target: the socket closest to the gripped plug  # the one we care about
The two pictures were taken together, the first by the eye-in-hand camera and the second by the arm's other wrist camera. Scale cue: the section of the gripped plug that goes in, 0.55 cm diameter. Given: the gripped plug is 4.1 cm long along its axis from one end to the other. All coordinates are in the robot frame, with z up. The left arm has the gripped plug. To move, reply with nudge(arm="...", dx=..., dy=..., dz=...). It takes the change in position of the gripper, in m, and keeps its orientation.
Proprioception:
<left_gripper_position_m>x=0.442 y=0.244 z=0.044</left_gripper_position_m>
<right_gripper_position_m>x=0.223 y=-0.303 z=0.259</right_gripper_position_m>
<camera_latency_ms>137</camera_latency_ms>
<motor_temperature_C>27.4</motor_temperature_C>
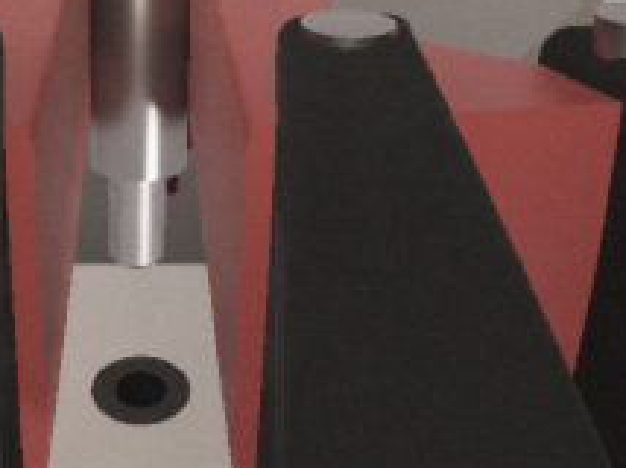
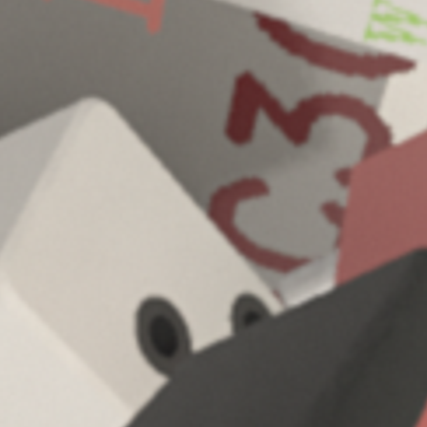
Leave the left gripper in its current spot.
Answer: nudge(arm="left", dx=0.000, dy=0.000, dz=0.000)
